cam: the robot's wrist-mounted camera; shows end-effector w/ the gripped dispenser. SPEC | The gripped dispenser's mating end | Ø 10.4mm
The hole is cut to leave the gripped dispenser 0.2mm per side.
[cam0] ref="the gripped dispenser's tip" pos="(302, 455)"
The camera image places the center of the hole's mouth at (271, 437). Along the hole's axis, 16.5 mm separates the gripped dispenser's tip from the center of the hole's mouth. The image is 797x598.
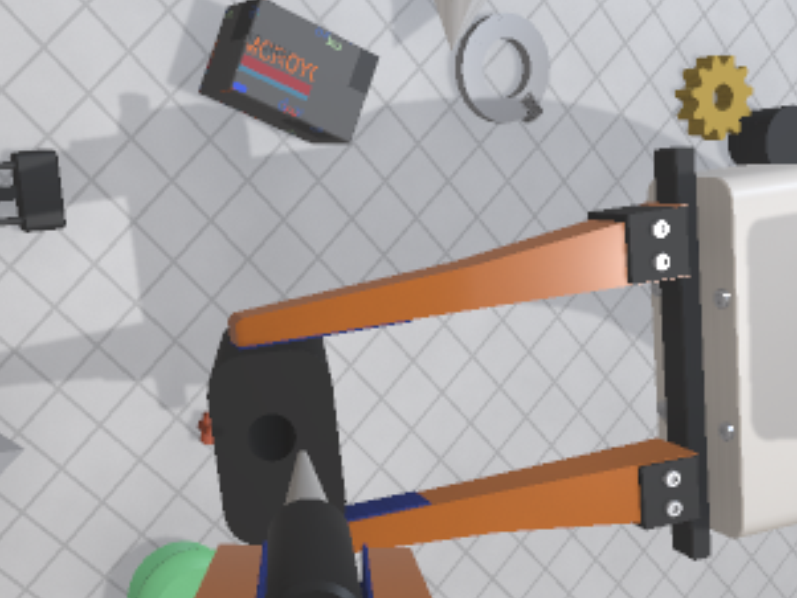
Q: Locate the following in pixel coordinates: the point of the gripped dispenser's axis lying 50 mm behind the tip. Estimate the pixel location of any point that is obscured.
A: (308, 537)
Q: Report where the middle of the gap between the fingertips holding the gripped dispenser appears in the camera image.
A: (314, 575)
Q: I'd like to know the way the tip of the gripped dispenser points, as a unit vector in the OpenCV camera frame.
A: [-0.06, -0.22, 0.97]
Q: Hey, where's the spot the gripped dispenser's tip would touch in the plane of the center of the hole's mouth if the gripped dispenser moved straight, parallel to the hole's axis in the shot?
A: (301, 435)
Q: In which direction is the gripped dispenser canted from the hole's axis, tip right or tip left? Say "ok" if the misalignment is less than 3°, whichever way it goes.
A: ok
